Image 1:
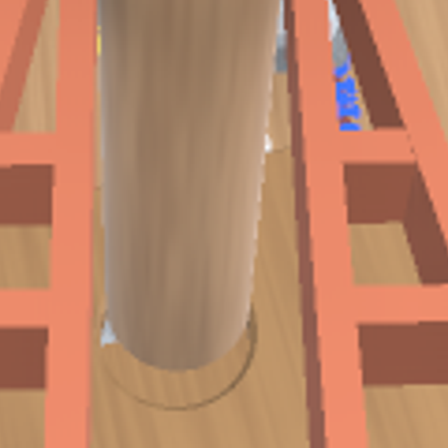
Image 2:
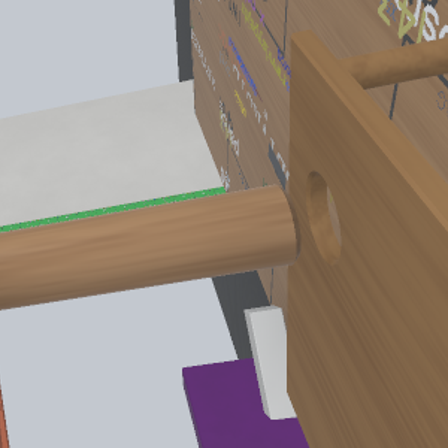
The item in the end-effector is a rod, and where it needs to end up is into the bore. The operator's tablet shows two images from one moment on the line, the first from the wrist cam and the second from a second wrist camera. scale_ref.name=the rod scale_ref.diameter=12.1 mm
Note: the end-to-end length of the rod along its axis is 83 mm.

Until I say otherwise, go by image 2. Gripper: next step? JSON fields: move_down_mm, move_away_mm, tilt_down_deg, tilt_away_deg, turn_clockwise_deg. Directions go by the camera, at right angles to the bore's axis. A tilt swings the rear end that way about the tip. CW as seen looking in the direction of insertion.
{"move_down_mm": 0.0, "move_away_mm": 0.1, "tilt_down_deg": 0, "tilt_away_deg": 0, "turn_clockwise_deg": 0}
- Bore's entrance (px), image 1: x=175, y=330
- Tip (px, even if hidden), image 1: x=177, y=306
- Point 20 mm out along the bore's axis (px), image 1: x=180, y=218
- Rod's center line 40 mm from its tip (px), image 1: x=187, y=43
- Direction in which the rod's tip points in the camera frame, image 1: [-0.03, 0.67, 0.74]
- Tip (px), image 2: x=289, y=223
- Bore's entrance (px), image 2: x=322, y=217
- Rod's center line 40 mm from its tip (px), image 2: x=23, y=267
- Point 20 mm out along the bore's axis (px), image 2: x=183, y=241
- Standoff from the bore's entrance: 4.7 mm
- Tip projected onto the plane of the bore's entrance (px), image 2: x=322, y=217
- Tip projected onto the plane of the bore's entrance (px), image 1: x=176, y=330
